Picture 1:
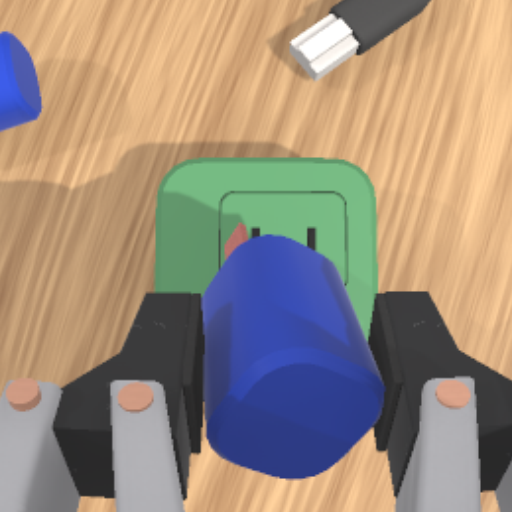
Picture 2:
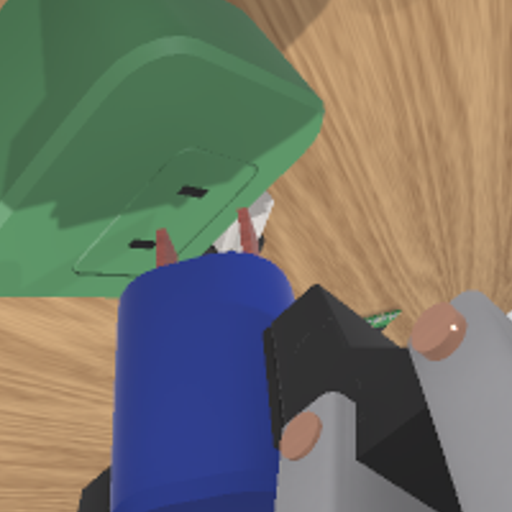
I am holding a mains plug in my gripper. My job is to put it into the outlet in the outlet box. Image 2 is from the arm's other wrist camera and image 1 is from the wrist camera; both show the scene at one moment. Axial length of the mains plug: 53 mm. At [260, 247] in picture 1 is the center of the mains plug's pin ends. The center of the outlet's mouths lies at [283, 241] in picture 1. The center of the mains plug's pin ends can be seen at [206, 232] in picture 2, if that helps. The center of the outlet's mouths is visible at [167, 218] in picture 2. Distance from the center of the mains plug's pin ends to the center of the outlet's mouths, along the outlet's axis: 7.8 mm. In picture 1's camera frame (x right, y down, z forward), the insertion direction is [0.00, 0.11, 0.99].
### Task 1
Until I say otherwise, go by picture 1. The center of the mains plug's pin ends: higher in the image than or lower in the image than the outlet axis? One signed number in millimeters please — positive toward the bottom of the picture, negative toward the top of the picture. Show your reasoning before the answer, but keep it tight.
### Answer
Tip at [260, 247], outlet at [283, 241]
Gap along the axis ≈ 7.8 mm
Pushed straight in, it lands at [260, 250]
Its miss has a component of 9.1 px toward the bottom of the picture
Scale that way ≈ 4.41 px/mm
Offset = 9.1 / 4.41 = 2.1 mm
So: 2.1
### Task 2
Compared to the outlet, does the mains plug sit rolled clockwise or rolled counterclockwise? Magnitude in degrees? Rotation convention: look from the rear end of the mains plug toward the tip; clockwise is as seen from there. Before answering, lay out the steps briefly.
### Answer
Across its tip, its midline runs from [231, 233] to [287, 261]
Matched to the outlet, that would run from [226, 248] to [293, 247]
So it's rolled about 30° clockwise
So: 30° clockwise
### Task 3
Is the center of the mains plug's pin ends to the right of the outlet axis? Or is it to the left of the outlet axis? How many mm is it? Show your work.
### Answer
Tip at [260, 247], outlet at [283, 241]
Gap along the axis ≈ 7.8 mm
Pushed straight in, it lands at [260, 250]
Its miss has a component of 23.5 px left
Scale that way ≈ 4.43 px/mm
Offset = 23.5 / 4.43 = 5.3 mm
So: 5.3 mm left
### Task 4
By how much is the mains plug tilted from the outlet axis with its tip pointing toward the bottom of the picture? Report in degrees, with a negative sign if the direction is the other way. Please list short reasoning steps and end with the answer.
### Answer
Tip at [260, 247]
50 mm back along its center line: [295, 411]
If it were straight, that would be at [261, 212]
The difference has a component of 201.2 px toward the bottom of the picture
At about 7.16 px/mm, that's 201.2 / 7.16 = 28.1 mm
Its rear end leans asin(28.1 / 50) = 34° that way, so its tip points toward the top of the picture
So: -34
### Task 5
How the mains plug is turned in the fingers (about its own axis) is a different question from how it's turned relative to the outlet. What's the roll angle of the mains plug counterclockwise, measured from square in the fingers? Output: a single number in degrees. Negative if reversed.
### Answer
-32
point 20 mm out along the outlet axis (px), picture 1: [287, 231]
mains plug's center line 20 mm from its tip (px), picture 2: [213, 327]
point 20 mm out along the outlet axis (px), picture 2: [233, 316]
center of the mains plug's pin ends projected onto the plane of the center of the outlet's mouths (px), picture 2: [181, 195]
